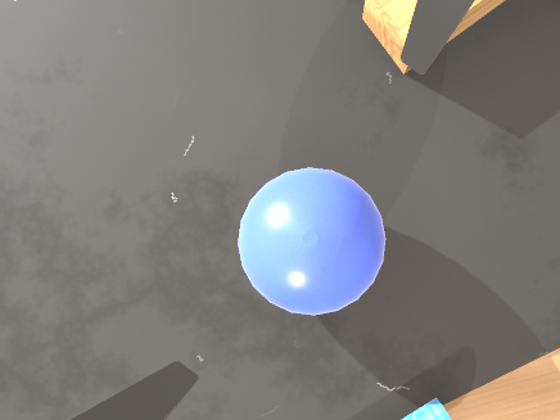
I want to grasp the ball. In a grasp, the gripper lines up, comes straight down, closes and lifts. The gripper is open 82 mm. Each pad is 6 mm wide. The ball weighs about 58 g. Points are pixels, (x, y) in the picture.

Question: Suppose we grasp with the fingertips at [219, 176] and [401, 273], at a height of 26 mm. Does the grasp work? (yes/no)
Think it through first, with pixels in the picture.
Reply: Way in: clear.
The fingers overlap it by 31 mm from their tips.
Width at the pads: 56 mm
Once gripped, the pads press on it head-on.
Weight: about 58 g
Center of mass: [311, 241], 6 mm horizontally from the middle of where it's gripped
The pads can hold that.
Answer: yes
